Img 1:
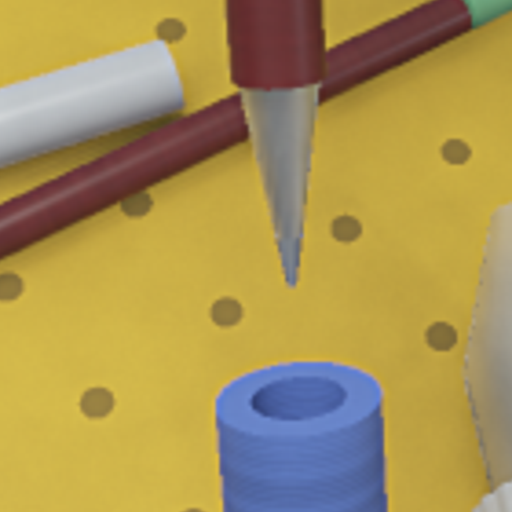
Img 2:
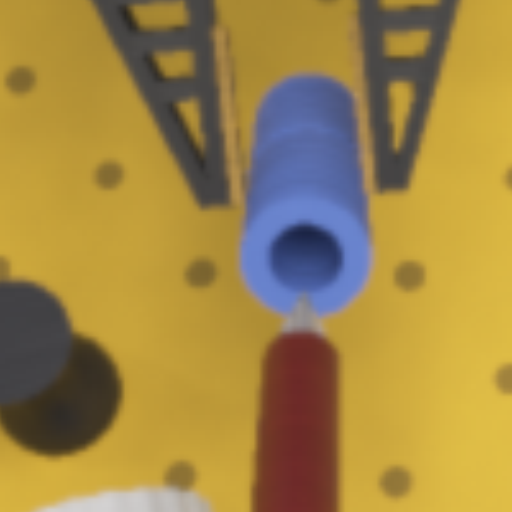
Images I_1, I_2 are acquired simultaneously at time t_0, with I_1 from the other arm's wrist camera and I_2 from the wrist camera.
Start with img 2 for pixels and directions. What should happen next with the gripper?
It's lined up and straight, so push it straight in.
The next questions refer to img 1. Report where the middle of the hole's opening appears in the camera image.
[298, 397]
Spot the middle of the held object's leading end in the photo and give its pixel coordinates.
[292, 285]
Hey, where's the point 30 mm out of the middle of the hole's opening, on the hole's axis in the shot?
[277, 71]
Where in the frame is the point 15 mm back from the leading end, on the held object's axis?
[281, 120]
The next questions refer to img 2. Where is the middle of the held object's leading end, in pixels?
[304, 294]
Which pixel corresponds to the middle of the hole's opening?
[305, 258]
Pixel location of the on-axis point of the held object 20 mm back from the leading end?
[301, 371]
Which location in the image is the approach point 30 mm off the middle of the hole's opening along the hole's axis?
[301, 368]
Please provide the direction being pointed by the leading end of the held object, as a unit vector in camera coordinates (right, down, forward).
[-0.08, -0.39, 0.92]
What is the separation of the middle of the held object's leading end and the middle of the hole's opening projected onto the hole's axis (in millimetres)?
11 mm
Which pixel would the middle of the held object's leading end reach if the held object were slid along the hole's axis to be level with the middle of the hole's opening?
[305, 258]
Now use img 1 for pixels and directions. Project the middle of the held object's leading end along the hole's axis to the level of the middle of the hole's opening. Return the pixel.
[299, 397]
